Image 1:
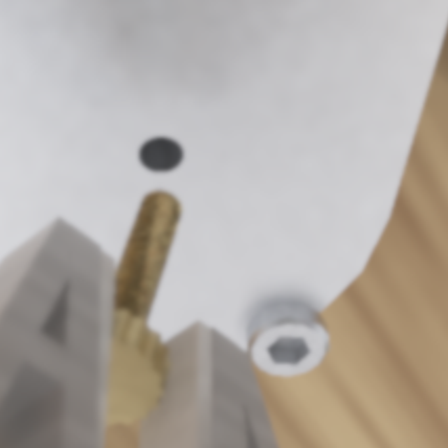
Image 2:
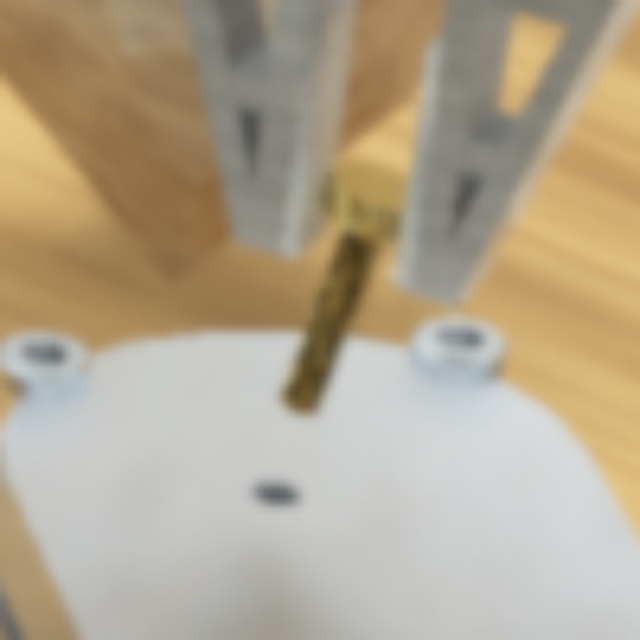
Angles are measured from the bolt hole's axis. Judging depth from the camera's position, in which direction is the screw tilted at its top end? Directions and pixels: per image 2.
Away from the camera's position
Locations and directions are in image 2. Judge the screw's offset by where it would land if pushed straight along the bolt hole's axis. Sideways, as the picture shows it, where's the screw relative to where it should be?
Too far right
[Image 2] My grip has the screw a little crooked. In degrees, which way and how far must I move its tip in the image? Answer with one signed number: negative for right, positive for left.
-13°
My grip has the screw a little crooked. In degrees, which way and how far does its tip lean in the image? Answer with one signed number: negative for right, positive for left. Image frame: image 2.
13°
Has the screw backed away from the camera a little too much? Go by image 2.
No
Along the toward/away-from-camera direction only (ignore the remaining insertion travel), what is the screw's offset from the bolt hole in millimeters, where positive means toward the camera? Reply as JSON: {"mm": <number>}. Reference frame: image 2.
{"mm": 1.4}
